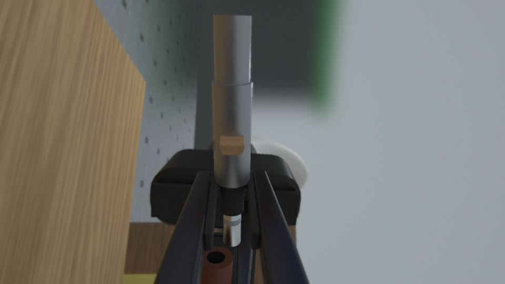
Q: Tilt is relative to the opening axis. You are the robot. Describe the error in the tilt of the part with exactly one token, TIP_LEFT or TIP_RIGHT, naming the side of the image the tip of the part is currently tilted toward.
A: TIP_RIGHT

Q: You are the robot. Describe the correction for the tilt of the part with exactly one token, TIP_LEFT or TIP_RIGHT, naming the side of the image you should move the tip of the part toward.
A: TIP_LEFT

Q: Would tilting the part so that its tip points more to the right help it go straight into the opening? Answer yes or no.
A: no

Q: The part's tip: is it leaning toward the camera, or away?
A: away

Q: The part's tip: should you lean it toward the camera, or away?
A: toward

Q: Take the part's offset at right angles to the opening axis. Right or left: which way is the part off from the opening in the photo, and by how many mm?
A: Right, 5.8 mm

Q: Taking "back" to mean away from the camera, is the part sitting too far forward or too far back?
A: too far back
